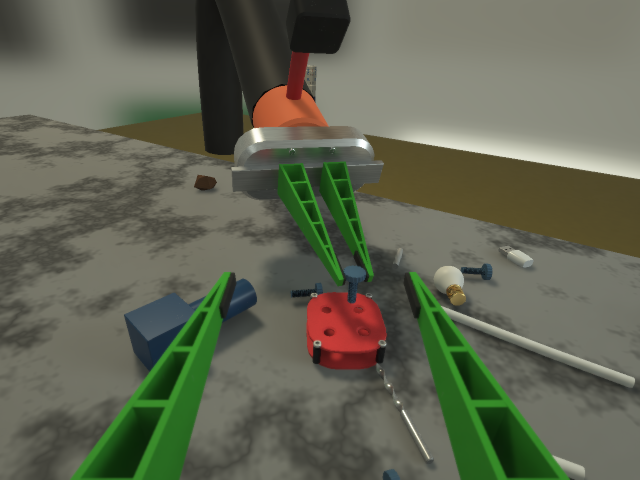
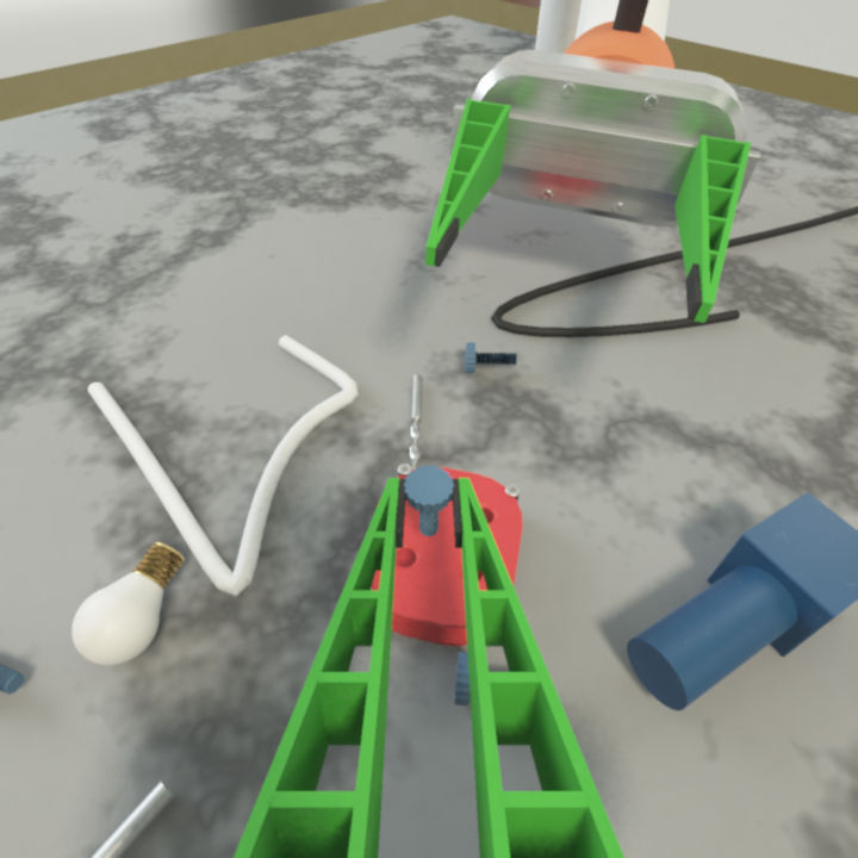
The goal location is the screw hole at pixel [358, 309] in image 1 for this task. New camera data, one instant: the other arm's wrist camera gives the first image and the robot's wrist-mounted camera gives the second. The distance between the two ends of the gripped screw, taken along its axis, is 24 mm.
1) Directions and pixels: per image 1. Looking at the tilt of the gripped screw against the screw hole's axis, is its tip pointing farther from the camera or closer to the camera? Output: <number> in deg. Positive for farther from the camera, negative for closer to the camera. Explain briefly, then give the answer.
If it were straight, the gripped screw would be seen about 53° from end-on
It's seen about 53° from end-on
Its upper end leans 53 - 53 = 0°
So: 0
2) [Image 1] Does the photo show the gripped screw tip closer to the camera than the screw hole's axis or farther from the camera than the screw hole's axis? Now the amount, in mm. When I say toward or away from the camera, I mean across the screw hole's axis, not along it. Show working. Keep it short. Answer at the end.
Image 1: tip at [351, 300], screw hole at [358, 309]
Image 2: tip at [428, 529], screw hole at [405, 556]
Let g be the gap along the axis, d the offset away from image 1's camera, and s the offset to the right in image 1
s ≈ -5.3 mm
In image 1 it looks 4.6 mm out along the axis: 0.78 g + 0.62 d + 0.01 s = 4.6
In image 2 it looks 7.9 mm out along the axis: 0.49 g - 0.75 d + 0.44 s = 7.9
Solving: g = 11.1 mm, d = -6.4 mm
So: 6.4 mm closer
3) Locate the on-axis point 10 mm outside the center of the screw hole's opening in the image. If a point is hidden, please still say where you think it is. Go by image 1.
[359, 297]
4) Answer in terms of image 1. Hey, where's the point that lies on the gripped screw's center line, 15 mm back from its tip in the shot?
[353, 282]
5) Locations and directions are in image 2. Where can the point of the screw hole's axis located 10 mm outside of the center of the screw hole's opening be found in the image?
[404, 540]
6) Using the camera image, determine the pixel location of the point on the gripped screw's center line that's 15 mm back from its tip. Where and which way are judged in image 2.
[428, 501]
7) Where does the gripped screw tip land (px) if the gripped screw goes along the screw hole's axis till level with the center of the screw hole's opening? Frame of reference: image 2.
[428, 546]
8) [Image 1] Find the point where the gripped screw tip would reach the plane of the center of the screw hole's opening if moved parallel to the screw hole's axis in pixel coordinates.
[350, 313]
